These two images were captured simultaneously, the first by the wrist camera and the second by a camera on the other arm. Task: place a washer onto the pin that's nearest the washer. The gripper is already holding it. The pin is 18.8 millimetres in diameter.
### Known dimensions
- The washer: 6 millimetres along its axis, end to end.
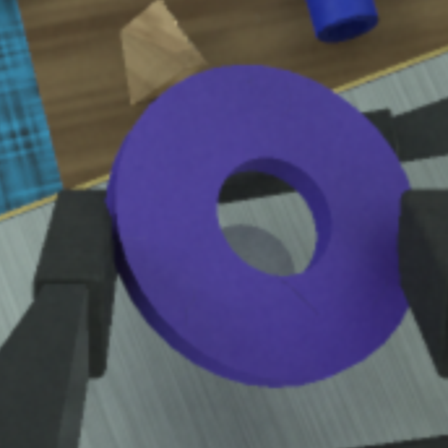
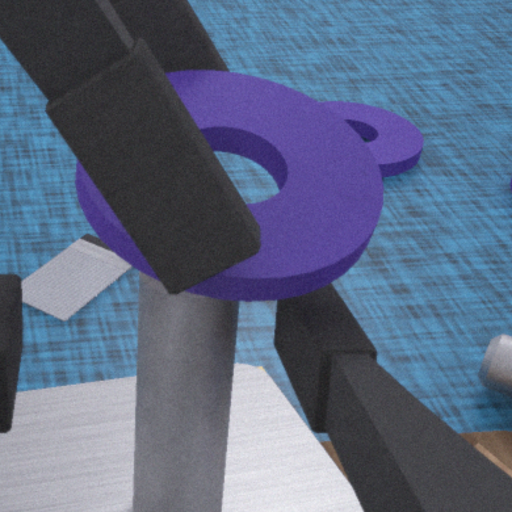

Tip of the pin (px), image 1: [241, 277]
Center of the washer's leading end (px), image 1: [260, 227]
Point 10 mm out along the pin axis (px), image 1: [244, 267]
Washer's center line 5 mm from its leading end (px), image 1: [273, 217]
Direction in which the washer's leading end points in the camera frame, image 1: [-0.33, 0.33, 0.88]
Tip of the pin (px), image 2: [190, 273]
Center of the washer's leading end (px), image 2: [224, 188]
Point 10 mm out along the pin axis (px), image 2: [193, 224]
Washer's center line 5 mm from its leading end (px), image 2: [229, 167]
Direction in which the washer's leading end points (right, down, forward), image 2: [-0.08, 0.65, 0.76]
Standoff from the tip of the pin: 18 mm
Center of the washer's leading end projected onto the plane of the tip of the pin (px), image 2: [217, 280]
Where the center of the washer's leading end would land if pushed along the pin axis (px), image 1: [253, 249]

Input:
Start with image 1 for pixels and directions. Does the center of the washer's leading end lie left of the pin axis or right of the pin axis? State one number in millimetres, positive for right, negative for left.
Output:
2

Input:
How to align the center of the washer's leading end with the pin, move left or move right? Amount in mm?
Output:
Left, 2 mm

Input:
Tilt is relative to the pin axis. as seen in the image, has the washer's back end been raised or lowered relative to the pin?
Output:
it's been raised.

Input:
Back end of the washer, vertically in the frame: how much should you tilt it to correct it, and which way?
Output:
8°, down

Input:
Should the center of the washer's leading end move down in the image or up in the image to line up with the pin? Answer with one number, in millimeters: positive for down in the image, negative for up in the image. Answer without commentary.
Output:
5

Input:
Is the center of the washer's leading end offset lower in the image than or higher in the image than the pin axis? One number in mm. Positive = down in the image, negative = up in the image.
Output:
-5
